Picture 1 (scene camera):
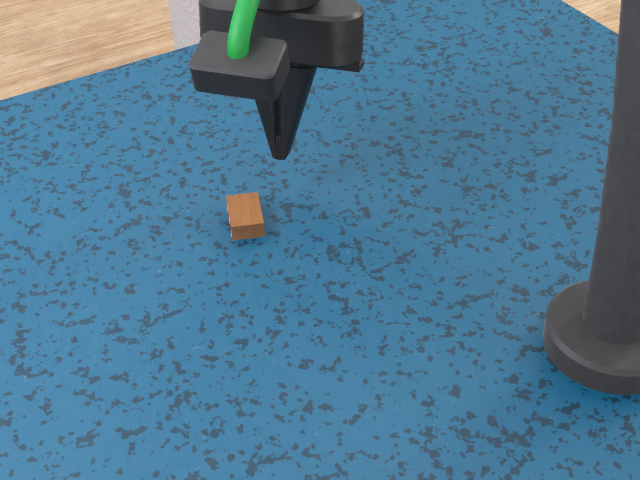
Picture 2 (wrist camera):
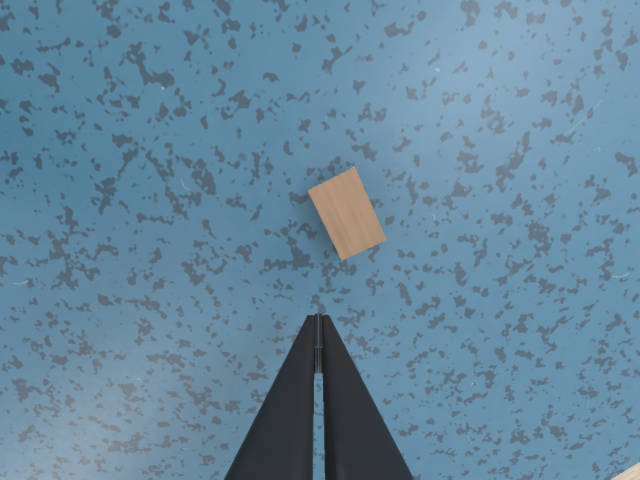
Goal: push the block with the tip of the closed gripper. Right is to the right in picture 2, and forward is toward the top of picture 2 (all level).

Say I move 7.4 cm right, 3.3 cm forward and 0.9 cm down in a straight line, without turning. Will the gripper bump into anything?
No.
